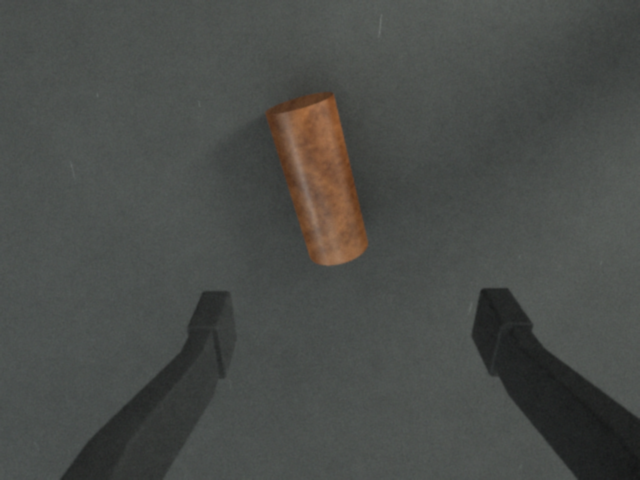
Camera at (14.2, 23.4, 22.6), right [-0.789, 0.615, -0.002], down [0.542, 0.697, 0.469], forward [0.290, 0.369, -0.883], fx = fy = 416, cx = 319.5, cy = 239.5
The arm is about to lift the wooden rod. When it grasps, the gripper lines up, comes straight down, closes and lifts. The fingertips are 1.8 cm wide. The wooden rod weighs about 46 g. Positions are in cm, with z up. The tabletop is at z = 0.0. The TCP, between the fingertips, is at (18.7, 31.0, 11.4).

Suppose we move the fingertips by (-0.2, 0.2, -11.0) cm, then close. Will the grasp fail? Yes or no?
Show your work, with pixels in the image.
Open fingertips: (274, 196) and (416, 194)
Their height above the table: 0.5 cm
Way in: clear.
The fingers overlap it by 3.0 cm from their tips.
Width at the pads: 3.9 cm
Once gripped, the pads press on it about 5° from head-on.
Weight: about 46 g
Center of mass: (320, 181), 1.3 cm horizontally from the middle of where it's gripped
The pads can hold that.
Answer: No

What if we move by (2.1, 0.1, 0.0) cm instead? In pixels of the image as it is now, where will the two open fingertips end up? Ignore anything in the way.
(193, 345) and (423, 343)

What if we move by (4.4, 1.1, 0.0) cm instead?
(169, 391) and (384, 389)
